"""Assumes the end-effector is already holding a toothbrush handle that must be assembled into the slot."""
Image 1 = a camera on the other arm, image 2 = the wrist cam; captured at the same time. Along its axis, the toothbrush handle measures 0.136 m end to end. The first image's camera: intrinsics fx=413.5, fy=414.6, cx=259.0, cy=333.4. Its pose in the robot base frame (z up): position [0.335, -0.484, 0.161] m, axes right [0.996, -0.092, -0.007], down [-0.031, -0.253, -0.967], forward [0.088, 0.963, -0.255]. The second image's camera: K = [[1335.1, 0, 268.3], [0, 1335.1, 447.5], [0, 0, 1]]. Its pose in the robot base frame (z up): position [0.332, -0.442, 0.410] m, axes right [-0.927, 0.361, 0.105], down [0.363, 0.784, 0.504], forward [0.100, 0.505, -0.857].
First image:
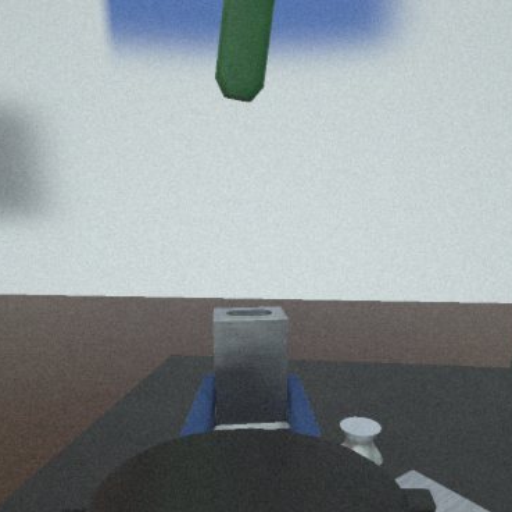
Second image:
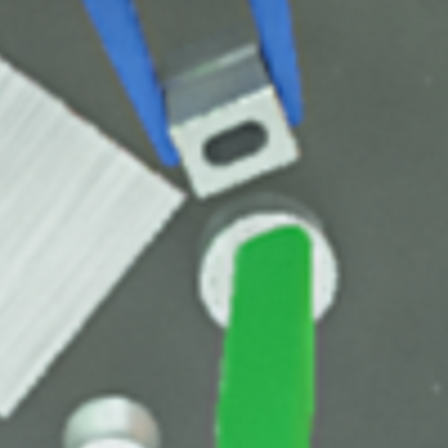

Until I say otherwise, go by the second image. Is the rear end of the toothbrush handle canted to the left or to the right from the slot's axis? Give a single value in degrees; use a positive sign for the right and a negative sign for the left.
-8
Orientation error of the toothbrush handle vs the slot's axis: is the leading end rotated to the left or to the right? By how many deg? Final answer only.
Right, 8 degrees
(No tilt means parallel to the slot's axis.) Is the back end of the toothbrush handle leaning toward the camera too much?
No
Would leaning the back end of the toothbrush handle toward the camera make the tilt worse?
No
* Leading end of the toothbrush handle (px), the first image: (237, 98)
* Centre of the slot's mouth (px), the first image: (249, 312)
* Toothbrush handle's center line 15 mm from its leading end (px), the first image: (244, 38)
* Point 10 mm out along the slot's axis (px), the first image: (248, 282)
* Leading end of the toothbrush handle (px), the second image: (273, 238)
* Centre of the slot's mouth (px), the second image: (235, 144)
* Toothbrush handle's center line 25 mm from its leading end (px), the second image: (269, 310)
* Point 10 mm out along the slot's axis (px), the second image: (238, 157)
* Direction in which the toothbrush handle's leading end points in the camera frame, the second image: [0.03, -0.58, 0.82]
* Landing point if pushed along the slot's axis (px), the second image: (245, 140)
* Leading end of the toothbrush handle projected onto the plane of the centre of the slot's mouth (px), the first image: (241, 312)
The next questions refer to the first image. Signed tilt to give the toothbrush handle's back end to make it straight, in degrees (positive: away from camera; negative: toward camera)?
-5°
